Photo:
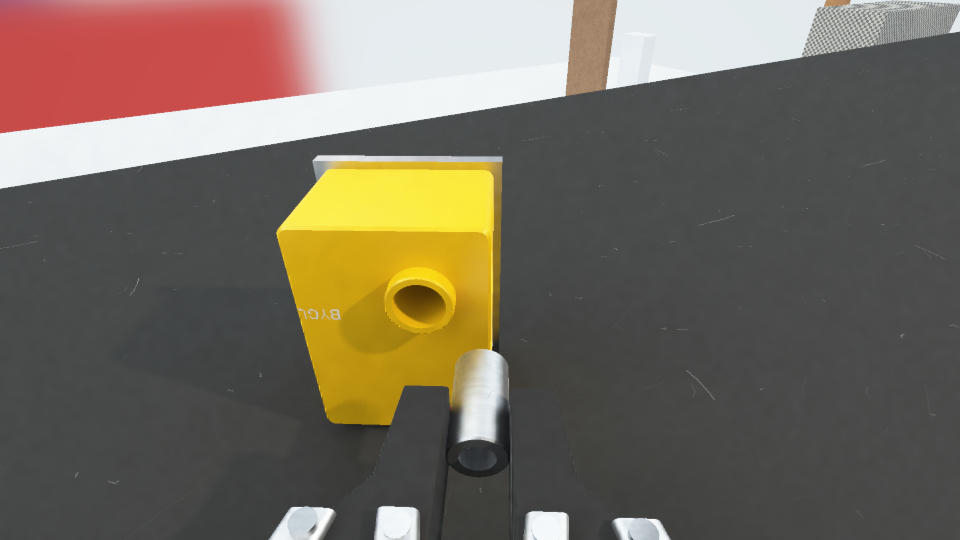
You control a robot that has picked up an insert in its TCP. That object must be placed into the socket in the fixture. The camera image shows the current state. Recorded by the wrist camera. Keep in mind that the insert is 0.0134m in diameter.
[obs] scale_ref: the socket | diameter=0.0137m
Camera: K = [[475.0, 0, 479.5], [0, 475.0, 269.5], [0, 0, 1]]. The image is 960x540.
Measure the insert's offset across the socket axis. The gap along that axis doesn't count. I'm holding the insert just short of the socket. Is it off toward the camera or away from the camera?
It's off away from the camera.

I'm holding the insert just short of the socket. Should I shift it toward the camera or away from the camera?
I should shift it toward the camera.

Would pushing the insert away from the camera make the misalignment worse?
Yes

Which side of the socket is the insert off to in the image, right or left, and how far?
Right, 18 mm

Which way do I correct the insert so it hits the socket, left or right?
left
